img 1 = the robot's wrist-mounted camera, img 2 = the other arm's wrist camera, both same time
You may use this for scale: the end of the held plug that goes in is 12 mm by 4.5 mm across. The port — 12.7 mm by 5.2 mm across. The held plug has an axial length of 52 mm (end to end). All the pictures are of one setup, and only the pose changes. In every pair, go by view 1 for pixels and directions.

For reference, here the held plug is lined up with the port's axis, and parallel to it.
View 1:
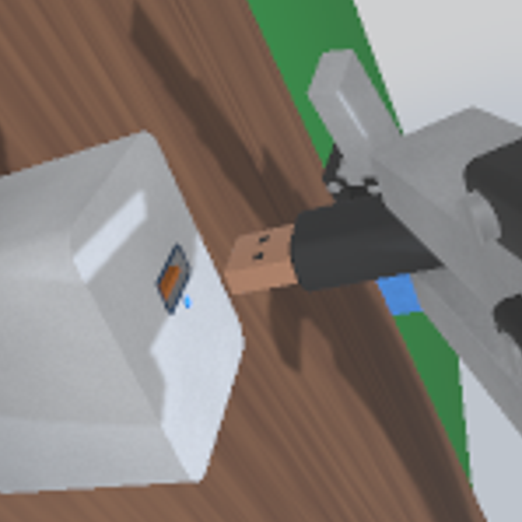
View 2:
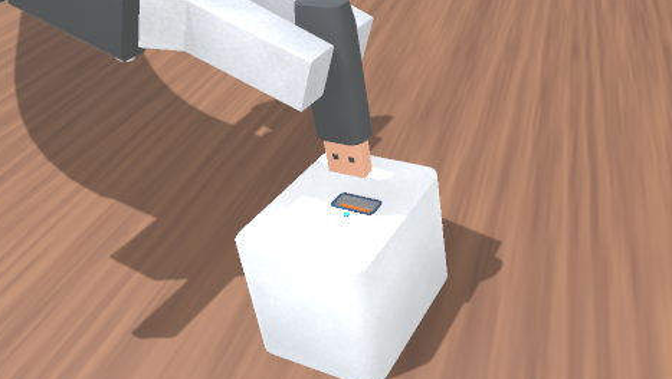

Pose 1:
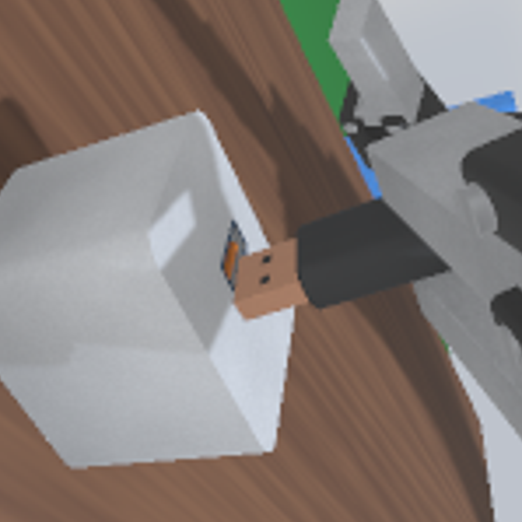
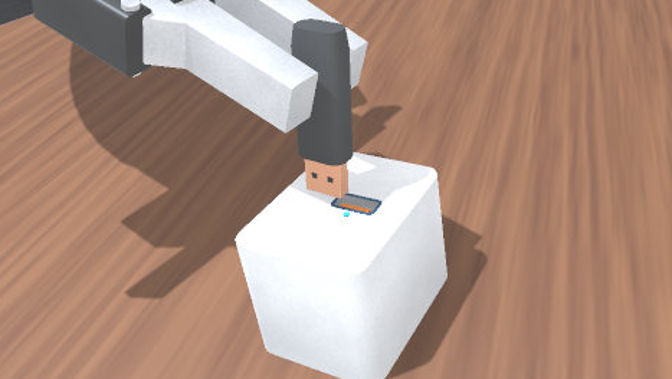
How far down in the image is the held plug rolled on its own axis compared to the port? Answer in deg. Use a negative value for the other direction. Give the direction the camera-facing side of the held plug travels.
+1

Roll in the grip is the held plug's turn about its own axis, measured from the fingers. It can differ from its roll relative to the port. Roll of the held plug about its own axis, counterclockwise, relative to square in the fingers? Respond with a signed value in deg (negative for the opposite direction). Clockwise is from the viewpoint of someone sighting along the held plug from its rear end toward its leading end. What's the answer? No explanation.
+8

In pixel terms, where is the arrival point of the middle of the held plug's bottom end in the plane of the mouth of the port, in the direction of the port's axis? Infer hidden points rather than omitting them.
(226, 291)

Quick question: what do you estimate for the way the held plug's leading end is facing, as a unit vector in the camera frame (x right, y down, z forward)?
[-0.82, 0.33, 0.47]
